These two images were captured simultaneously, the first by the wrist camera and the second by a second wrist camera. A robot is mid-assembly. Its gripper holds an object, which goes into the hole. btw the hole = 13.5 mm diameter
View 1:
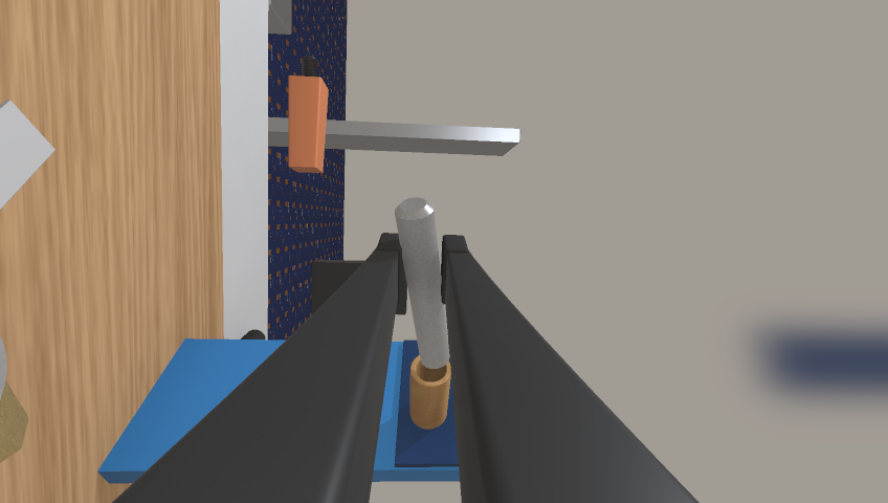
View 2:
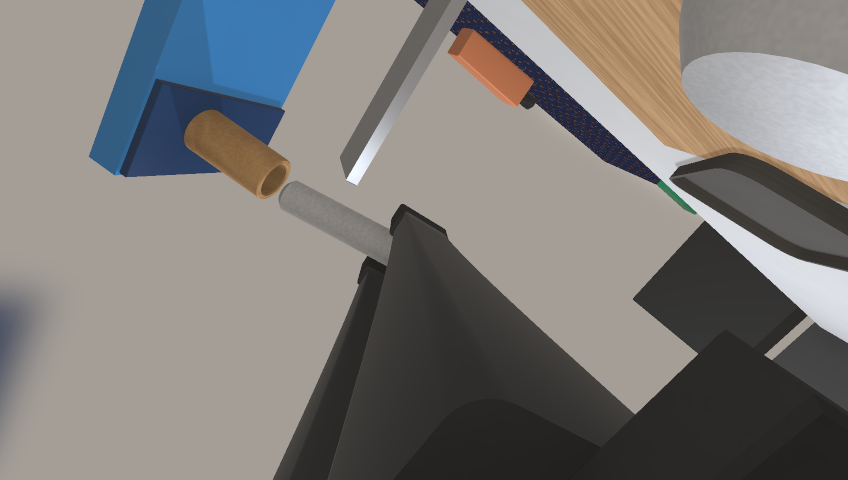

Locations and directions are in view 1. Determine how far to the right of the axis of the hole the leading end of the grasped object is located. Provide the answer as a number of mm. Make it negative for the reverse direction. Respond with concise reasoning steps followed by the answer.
Tip at (435, 359), hole at (430, 368)
Gap along the axis ≈ 6.2 mm
Pushed straight in, it lands at (434, 368)
Its miss has a component of 3.9 px to the right
Scale that way ≈ 2.27 px/mm
Offset = 3.9 / 2.27 = 1.7 mm
Final answer: 1.7
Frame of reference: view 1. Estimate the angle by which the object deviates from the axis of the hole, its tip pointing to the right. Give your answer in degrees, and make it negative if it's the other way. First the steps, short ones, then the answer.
Tip at (435, 359)
50 mm back along its center line: (422, 269)
If it were straight, that would be at (441, 269)
The difference has a component of 18.5 px to the left
At about 2.8 px/mm, that's 18.5 / 2.8 = 6.6 mm
Its rear end leans asin(6.6 / 50) = 8° that way, so its tip points to the right
Final answer: 8
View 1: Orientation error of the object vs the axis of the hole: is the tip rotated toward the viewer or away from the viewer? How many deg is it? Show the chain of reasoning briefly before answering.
Tip at (435, 359)
50 mm back along its center line: (422, 269)
If it were straight, that would be at (441, 269)
The difference has a component of 0.8 px toward the viewer
At about 1.76 px/mm, that's 0.8 / 1.76 = 0.5 mm
Its rear end leans asin(0.5 / 50) = 1° that way, so its tip points away from the viewer
Final answer: away, 1 degree
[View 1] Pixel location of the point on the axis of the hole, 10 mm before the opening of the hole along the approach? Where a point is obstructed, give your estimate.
(431, 353)
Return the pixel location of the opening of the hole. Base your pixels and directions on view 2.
(275, 180)
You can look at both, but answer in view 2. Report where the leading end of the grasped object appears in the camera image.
(285, 193)
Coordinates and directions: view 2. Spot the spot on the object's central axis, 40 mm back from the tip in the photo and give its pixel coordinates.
(377, 241)
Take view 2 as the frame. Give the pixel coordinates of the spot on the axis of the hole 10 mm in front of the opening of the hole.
(296, 195)
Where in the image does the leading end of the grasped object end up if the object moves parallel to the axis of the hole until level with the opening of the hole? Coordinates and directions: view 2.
(272, 183)
